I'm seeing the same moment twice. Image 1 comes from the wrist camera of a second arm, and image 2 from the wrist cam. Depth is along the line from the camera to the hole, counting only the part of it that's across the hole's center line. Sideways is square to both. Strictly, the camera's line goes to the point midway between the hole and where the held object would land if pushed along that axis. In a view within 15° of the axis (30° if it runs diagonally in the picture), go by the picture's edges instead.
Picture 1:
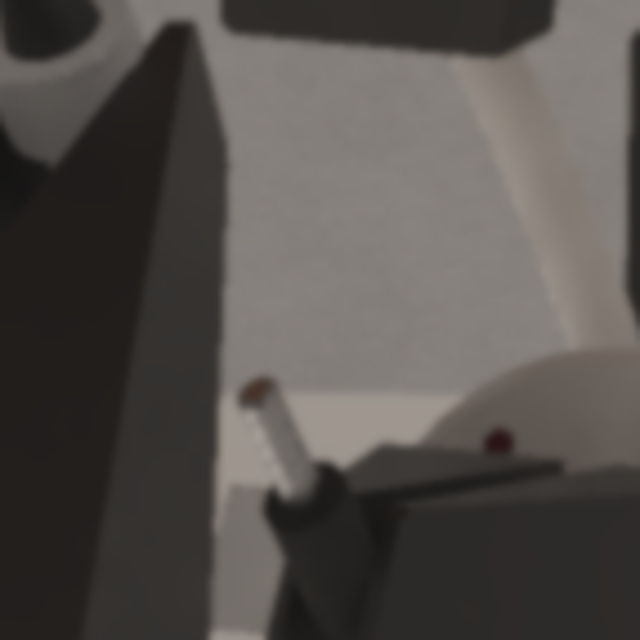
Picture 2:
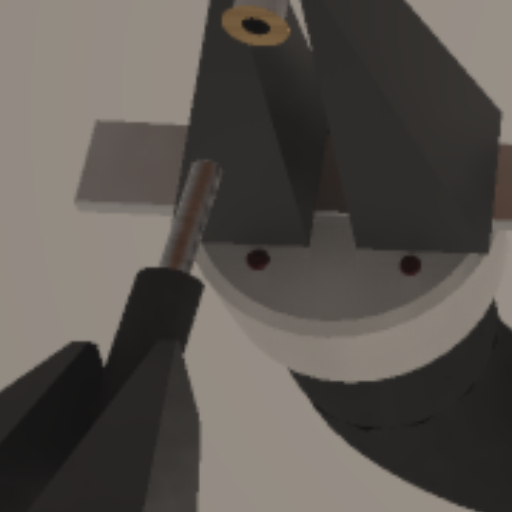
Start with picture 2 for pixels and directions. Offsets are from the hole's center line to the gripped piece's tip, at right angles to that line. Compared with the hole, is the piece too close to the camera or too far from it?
Too close
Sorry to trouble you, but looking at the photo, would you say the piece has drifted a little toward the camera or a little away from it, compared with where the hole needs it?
toward
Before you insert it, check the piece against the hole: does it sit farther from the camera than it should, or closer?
Closer
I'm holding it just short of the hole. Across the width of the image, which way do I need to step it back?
To the right.
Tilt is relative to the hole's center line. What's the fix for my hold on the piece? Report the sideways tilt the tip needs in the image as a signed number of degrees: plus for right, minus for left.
-3°
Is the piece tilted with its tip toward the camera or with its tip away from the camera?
It's tilted 2° with its tip toward the camera.
